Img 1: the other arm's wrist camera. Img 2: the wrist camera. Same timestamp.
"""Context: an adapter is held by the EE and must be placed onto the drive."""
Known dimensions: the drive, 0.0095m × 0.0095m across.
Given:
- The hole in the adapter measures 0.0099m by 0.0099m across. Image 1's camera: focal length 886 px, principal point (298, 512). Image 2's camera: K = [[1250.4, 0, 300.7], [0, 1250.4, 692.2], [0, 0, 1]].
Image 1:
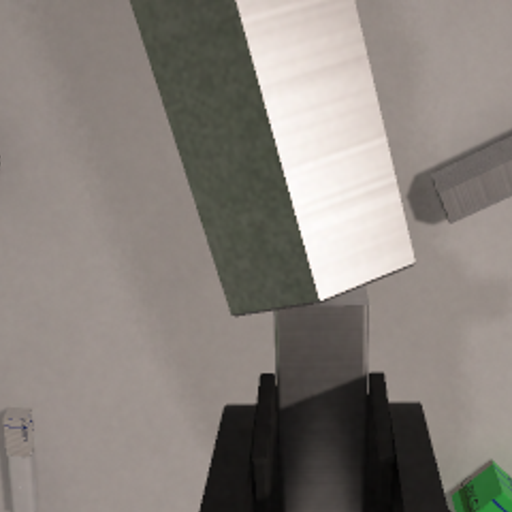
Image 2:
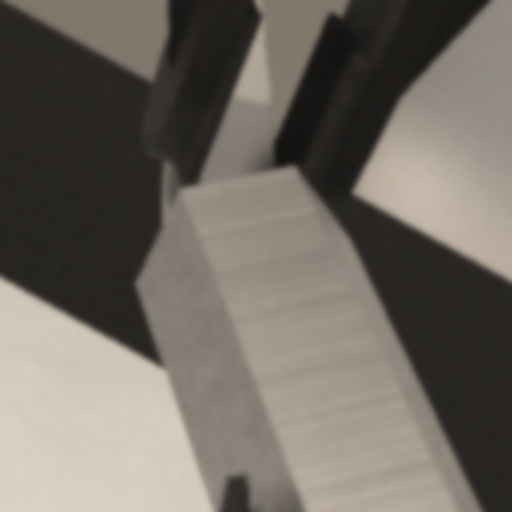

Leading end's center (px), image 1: (324, 281)
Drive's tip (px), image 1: (321, 295)
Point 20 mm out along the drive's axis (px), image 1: (319, 78)
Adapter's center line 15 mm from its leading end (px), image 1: (278, 118)
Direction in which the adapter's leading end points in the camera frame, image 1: [0.28, 0.87, 0.40]
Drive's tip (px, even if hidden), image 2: (223, 290)
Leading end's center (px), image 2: (242, 259)
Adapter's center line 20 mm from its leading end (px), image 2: (306, 412)
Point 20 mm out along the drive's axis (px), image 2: (228, 422)
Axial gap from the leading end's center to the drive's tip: 2.4 mm
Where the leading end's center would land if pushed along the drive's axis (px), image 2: (242, 245)
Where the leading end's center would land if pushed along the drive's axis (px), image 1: (324, 306)
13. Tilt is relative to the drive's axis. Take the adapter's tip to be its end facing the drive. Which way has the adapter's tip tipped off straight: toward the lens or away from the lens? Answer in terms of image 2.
Toward the lens, by 7.6°.
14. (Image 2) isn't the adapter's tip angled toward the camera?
yes
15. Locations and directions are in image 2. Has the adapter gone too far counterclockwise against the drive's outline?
Yes
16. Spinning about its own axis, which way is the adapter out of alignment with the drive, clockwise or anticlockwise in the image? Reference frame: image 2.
It's out anticlockwise.
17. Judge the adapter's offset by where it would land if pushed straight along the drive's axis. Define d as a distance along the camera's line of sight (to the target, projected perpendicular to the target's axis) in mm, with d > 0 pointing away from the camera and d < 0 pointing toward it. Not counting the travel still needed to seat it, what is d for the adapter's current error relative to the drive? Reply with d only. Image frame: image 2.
-4.7
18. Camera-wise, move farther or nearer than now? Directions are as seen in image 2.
Farther
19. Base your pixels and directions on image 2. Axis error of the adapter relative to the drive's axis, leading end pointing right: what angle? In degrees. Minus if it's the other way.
-13.2
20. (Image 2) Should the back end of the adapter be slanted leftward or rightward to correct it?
It should be slanted leftward.
